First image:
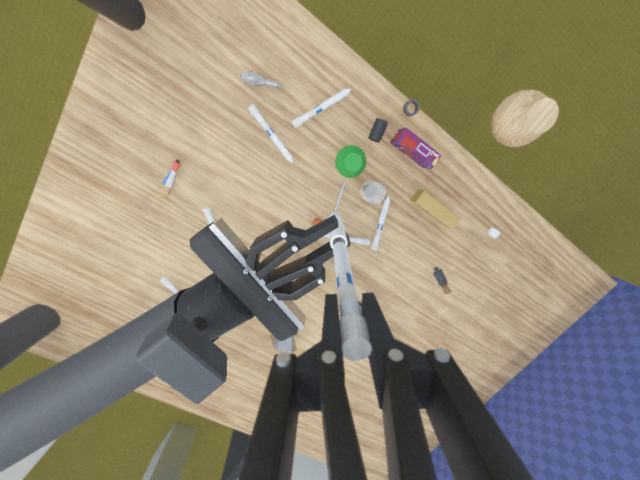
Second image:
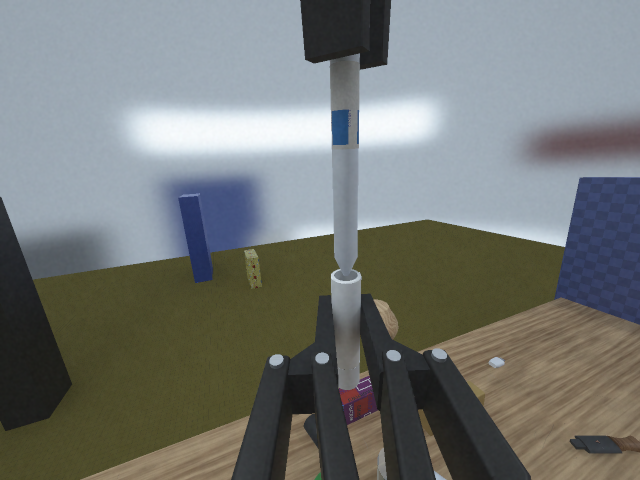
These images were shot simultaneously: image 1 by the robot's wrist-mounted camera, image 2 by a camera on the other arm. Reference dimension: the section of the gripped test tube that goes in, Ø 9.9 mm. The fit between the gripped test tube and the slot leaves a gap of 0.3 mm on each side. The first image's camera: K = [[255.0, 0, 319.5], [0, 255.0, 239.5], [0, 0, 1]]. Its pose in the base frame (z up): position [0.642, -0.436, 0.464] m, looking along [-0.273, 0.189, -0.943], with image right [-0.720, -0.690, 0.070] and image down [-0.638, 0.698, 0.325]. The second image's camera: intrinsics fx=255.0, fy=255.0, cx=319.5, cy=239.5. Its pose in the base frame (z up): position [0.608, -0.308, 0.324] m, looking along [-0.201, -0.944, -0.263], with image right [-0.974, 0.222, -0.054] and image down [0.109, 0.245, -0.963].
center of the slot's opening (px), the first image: (338, 243)
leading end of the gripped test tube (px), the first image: (338, 243)
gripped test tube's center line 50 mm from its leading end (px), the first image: (344, 276)
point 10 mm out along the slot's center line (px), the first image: (339, 248)
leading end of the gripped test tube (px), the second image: (345, 274)
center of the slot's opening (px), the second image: (345, 275)
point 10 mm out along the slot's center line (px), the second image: (345, 254)
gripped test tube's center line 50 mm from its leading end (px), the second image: (345, 155)
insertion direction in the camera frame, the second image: [0.04, 0.93, 0.35]
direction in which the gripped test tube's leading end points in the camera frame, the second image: [0.04, 0.93, 0.35]
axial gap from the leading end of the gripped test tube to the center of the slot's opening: 0 mm
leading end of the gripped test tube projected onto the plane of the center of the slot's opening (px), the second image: (345, 275)
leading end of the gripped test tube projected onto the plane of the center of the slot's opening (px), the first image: (338, 243)

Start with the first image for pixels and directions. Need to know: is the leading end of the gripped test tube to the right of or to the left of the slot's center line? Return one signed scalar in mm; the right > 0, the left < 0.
0
